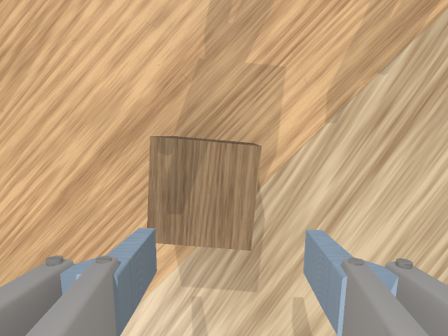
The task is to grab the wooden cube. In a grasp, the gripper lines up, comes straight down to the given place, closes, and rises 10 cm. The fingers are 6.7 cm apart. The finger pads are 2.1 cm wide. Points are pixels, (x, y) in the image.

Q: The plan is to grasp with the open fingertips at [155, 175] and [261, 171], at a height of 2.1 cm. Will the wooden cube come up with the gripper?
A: Yes.
